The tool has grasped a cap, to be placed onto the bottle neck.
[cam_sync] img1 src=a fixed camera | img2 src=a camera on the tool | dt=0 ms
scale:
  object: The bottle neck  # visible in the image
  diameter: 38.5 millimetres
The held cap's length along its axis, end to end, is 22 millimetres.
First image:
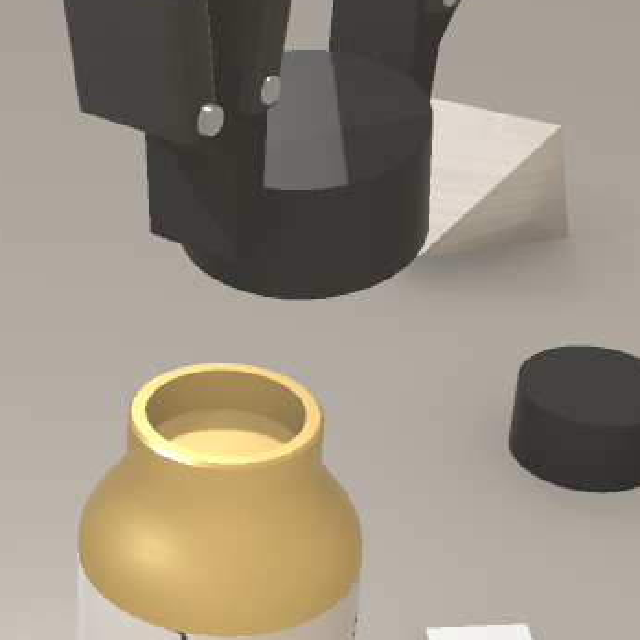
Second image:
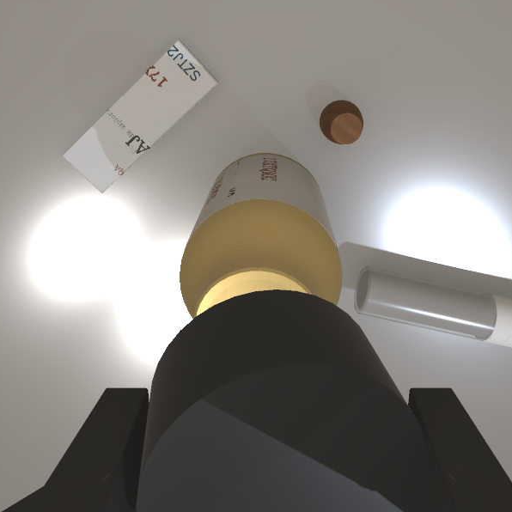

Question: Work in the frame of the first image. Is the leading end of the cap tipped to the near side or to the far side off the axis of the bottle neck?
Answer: far side

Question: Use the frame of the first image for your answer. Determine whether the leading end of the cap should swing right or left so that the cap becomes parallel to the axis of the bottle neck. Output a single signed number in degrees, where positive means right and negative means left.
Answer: -4

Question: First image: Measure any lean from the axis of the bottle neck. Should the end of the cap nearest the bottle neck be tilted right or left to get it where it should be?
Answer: left

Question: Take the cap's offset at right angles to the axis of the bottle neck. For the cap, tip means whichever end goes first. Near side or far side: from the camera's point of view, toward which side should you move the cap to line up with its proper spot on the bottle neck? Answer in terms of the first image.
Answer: Far side

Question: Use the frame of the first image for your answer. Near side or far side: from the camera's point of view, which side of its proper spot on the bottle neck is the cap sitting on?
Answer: Near side

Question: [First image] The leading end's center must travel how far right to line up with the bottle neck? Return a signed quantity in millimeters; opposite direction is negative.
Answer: -12.2

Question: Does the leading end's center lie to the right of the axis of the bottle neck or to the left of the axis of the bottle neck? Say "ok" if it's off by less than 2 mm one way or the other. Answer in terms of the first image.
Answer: right
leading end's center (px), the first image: (302, 224)
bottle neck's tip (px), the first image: (225, 411)
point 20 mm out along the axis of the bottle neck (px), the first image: (230, 322)
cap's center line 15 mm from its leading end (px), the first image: (302, 152)
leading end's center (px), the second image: (267, 392)
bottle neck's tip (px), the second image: (257, 327)
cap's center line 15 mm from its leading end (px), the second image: (280, 454)
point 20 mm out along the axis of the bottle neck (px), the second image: (254, 372)
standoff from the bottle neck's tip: 47.3 mm
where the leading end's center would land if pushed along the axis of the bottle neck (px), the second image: (270, 275)
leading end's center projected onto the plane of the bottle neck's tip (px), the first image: (287, 450)

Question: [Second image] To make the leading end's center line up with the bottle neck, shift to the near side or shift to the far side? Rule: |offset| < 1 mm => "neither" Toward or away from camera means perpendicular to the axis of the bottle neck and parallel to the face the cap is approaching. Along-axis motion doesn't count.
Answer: far side
